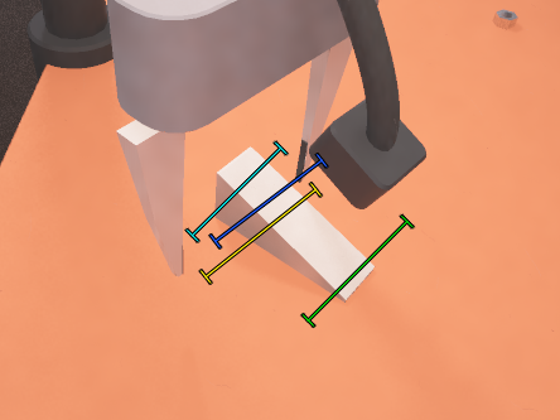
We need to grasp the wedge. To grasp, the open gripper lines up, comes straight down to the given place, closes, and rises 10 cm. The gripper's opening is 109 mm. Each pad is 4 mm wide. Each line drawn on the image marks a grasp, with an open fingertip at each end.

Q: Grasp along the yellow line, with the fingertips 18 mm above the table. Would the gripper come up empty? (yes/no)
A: no
